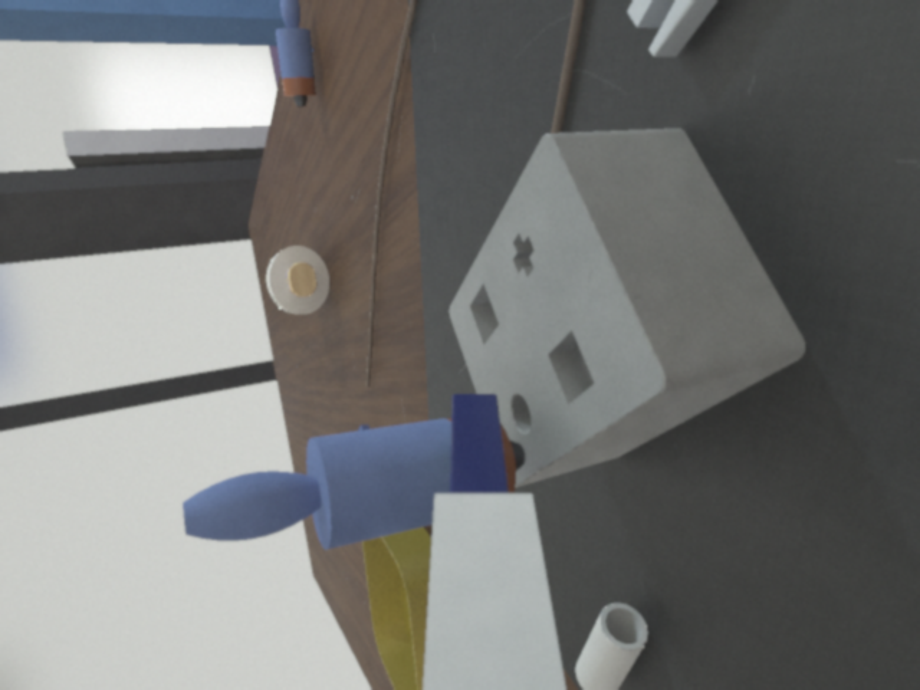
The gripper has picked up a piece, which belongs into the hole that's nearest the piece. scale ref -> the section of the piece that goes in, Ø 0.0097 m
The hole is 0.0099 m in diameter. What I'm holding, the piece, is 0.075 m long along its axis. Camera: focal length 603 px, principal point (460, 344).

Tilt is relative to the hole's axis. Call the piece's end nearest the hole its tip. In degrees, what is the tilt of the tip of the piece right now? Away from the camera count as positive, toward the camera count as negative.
+3°
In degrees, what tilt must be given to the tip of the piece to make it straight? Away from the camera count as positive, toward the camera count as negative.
-3°
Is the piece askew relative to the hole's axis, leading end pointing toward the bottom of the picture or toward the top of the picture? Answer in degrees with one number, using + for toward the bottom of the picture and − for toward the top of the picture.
4
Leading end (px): (519, 454)
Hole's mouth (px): (520, 413)
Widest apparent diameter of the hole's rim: 39 px
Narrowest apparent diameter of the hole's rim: 17 px
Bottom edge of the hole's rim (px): (525, 432)
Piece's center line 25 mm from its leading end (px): (424, 472)
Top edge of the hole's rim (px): (515, 394)
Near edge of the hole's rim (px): (529, 410)
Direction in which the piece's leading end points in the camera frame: [0.91, -0.09, 0.41]
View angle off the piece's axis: 61 degrees
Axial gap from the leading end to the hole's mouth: 3.8 mm
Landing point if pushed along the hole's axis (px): (533, 450)
